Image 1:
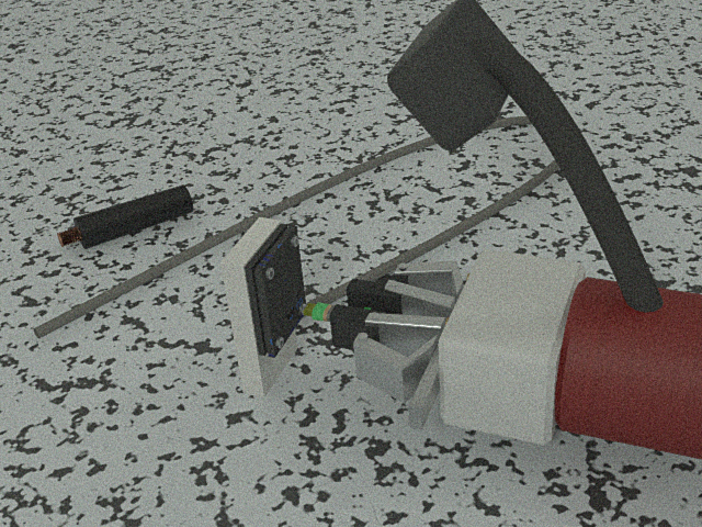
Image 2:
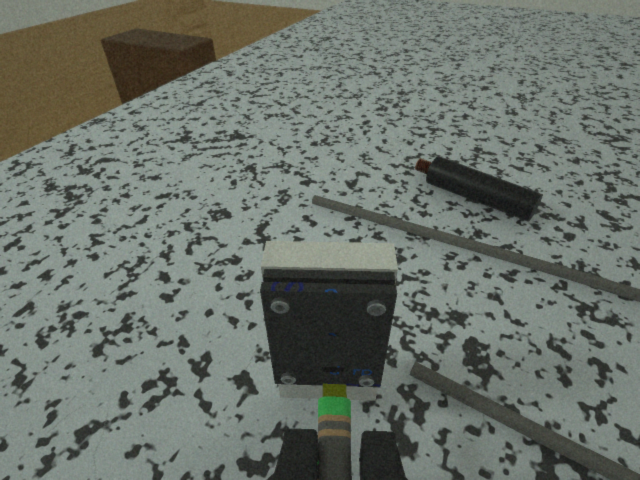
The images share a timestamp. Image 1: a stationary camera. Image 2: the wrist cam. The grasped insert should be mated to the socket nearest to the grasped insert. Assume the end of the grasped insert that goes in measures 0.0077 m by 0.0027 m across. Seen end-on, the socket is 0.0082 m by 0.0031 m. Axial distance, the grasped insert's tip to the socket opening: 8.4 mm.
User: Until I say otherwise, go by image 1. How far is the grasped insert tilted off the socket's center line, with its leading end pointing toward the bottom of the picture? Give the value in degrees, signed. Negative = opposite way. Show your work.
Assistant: Leading end at (305, 309)
10 mm back along its center line: (325, 312)
If it were straight, that would be at (324, 312)
The difference has a component of 0.4 px toward the top of the picture
At about 2.09 px/mm, that's 0.4 / 2.09 = 0.2 mm
Its back end leans asin(0.2 / 10) = 1° that way, so its leading end points toward the bottom of the picture
Final answer: 1

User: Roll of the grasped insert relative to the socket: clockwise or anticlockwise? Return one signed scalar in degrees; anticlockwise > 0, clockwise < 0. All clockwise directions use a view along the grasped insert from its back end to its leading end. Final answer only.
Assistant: -3

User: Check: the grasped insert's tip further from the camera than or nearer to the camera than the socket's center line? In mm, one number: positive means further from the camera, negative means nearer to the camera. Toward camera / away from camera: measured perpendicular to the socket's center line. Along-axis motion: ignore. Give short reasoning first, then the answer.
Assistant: Image 1: leading end at (305, 309), socket at (290, 313)
Image 2: leading end at (334, 386), socket at (333, 369)
Let g be the gap along the axis, d the offset away from image 1's camera, and s the offset downward in image 1
s ≈ -3.4 mm
In image 1 it looks 6.9 mm out along the axis: 0.92 g + 0.39 d = 6.9
In image 2 it looks 0.5 mm across the axis (right is positive): 0.76 d - 0.65 s = 0.5
Solving: g = 8.5 mm, d = -2.2 mm
Final answer: -2.2
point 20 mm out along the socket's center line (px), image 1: (328, 320)
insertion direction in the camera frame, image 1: [-0.93, -0.15, 0.34]
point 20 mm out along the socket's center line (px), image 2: (332, 427)
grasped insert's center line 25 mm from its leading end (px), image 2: (334, 469)
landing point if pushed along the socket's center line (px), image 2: (334, 363)
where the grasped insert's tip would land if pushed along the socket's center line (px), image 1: (290, 306)
